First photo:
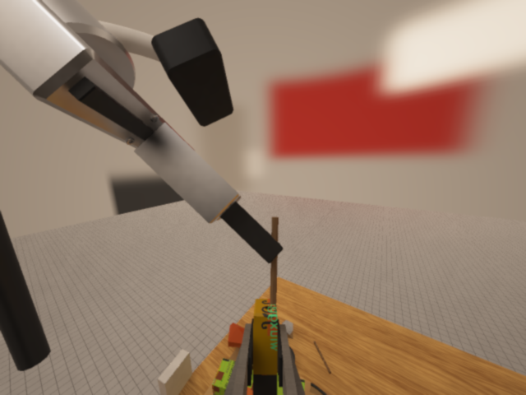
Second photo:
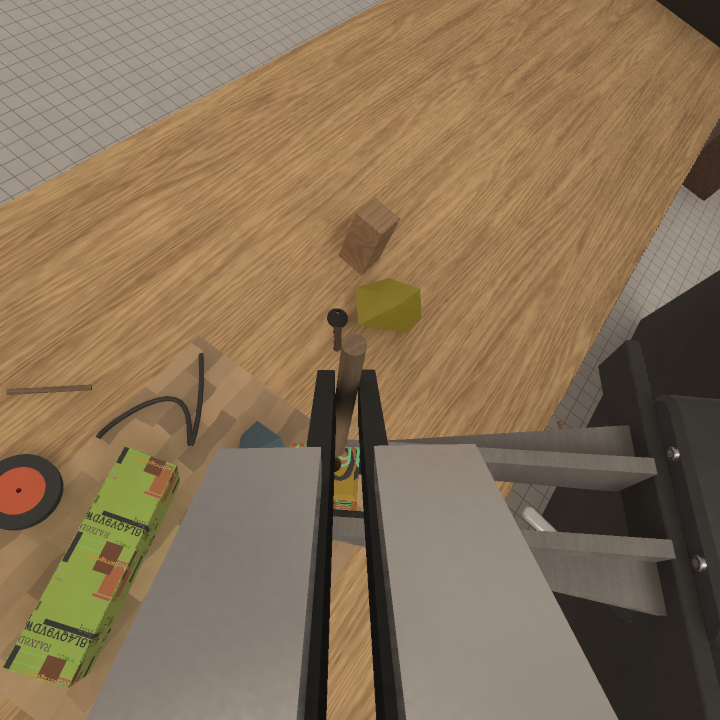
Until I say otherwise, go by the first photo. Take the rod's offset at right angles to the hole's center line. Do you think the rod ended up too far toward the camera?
Yes
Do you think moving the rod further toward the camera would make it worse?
Yes
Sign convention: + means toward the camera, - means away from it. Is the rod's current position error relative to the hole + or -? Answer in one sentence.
The error is +.
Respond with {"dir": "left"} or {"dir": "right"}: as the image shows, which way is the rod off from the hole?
{"dir": "right"}
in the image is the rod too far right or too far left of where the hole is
too far right
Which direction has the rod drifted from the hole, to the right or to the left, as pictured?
It has drifted to the right.
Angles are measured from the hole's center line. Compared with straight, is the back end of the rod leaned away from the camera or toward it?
Toward the camera
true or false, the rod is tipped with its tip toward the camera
false
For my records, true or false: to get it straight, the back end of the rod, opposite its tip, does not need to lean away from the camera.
False
